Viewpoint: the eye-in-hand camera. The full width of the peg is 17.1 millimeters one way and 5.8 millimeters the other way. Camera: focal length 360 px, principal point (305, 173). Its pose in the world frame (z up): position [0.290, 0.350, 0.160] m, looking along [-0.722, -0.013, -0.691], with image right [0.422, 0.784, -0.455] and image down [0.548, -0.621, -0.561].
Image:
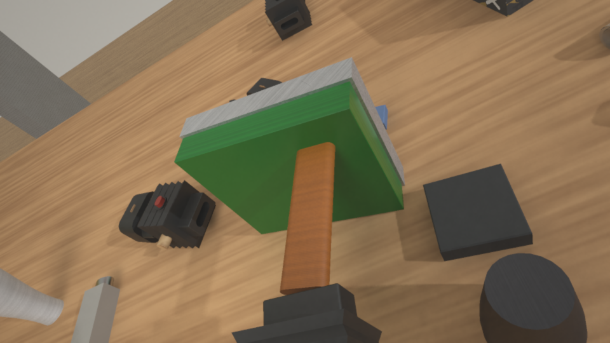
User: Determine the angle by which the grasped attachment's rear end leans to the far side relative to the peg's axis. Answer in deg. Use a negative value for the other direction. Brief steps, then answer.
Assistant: Leading end at (308, 297)
10 mm back along its center line: (311, 332)
If it were straight, that would be at (306, 332)
The difference has a component of 0.1 px to the far side
At about 0.85 px/mm, that's 0.1 / 0.85 = 0.1 mm
Its rear end leans asin(0.1 / 10) = 1° that way, so its leading end points to the near side
Final answer: 1
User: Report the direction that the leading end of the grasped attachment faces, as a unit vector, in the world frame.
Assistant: [-0.90, 0.43, 0.08]
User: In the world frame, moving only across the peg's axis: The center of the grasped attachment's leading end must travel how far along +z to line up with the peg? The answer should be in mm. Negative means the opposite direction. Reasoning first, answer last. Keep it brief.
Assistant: Move right ≈ -1.7 mm, along [0.48, 0.73, -0.48]
Move to the far side ≈ 3.8 mm, along [-0.26, -0.40, -0.88]
z: -1.7 × -0.48 + 3.8 × -0.88 = -2.5 mm
Final answer: -2.5
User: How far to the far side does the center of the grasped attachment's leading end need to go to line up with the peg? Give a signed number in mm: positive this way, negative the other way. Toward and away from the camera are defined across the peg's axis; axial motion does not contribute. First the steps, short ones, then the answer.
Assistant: Leading end at (308, 297), peg at (303, 291)
Gap along the axis ≈ 3.1 mm
Pushed straight on, it lands at (309, 287)
Its miss has a component of 4.1 px to the near side
Scale that way ≈ 1.08 px/mm
Offset = 4.1 / 1.08 = 3.8 mm
Final answer: 3.8
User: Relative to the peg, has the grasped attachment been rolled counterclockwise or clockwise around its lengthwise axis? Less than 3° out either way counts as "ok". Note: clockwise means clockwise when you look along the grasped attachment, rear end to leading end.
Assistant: ok
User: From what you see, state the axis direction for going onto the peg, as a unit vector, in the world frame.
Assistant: [-0.83, 0.55, 0.00]
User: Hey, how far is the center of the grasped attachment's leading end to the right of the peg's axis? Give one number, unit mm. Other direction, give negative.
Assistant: 1.7
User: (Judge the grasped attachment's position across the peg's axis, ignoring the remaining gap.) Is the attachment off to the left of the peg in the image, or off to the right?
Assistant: It's off to the right.
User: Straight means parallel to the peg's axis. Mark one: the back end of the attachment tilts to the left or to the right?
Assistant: right
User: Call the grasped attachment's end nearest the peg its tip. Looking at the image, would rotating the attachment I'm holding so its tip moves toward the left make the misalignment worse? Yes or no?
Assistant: Yes
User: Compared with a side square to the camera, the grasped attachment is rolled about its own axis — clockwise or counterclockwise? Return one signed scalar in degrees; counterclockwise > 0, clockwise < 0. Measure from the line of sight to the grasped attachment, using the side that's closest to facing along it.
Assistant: 24
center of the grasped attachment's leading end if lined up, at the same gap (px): (303, 301)
